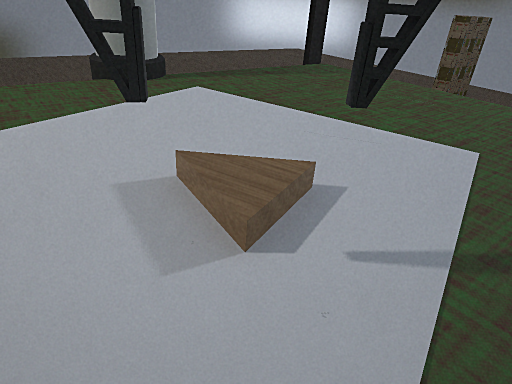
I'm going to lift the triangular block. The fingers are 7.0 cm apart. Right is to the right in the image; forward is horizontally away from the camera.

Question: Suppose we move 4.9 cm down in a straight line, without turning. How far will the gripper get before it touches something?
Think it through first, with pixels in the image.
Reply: Path of the gripper's tip: (252, 103) to (245, 221)
Height above the table: 6.3 cm to 1.4 cm
Nothing is in the way.
Answer: All the way
